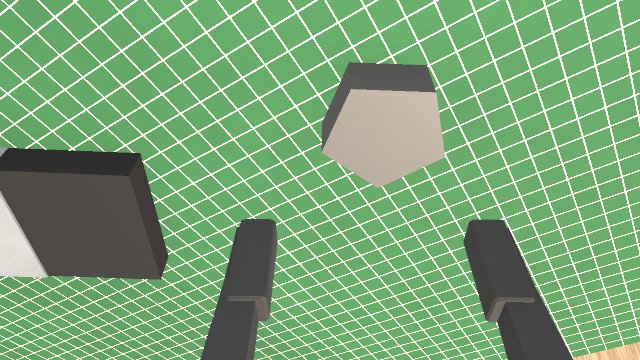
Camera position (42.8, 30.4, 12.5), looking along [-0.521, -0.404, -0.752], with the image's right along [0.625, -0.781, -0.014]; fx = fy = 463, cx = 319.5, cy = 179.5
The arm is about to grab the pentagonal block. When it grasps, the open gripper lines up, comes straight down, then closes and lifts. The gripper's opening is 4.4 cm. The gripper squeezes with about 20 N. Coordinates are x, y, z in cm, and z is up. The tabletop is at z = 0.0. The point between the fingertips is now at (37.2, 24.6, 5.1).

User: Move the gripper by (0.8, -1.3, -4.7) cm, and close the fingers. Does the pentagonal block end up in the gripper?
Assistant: No.
